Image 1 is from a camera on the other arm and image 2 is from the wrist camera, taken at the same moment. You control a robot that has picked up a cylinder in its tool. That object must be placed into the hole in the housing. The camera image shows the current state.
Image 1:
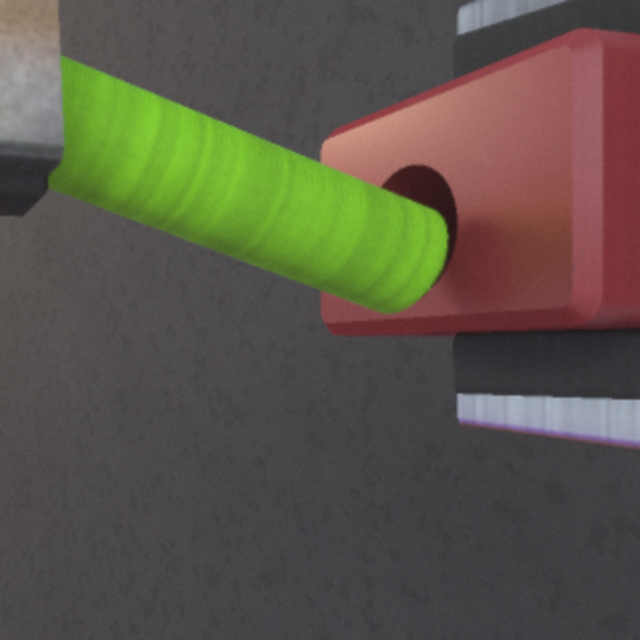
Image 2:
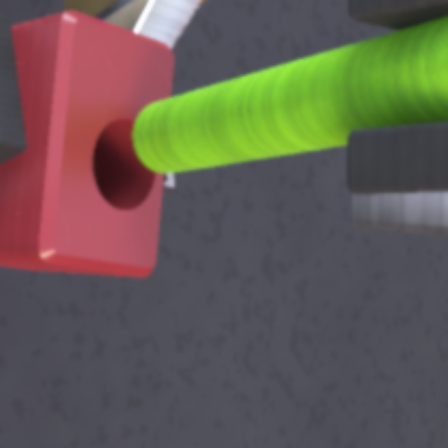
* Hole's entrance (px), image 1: (407, 232)
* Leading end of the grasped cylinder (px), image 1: (412, 264)
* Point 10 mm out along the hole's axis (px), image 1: (328, 229)
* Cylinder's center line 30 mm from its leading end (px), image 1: (159, 164)
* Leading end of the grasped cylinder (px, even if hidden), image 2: (160, 138)
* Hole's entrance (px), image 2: (125, 164)
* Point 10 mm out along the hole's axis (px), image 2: (175, 161)
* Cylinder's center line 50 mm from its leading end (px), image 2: (422, 79)
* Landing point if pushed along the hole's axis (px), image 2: (145, 139)
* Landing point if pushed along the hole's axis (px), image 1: (439, 265)
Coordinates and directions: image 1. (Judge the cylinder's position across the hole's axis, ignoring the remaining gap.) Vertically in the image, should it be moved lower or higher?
Higher
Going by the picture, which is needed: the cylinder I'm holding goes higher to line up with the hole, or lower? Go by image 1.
higher
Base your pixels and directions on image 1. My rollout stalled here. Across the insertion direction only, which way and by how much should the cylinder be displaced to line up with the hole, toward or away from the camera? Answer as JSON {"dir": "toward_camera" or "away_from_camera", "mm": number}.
{"dir": "away_from_camera", "mm": 5.3}
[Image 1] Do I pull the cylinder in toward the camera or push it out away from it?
Push it out away from the camera, 5.3 mm.
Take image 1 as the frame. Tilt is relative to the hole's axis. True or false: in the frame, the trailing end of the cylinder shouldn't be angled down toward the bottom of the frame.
False
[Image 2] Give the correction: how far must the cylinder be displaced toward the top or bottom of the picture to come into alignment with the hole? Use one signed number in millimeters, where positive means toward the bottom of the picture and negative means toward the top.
+3.7 mm
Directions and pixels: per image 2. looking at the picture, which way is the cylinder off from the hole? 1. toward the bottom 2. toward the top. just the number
2
